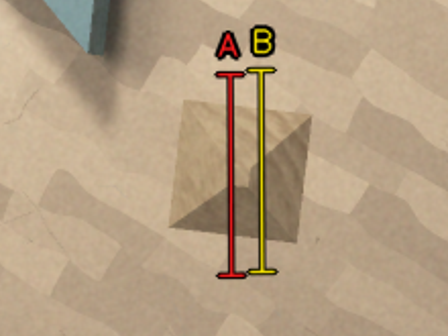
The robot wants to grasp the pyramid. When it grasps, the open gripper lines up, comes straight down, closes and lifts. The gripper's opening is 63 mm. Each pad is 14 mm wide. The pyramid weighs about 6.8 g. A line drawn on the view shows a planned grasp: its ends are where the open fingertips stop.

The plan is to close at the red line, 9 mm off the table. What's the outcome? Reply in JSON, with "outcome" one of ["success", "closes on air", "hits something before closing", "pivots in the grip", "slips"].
{"outcome": "slips"}
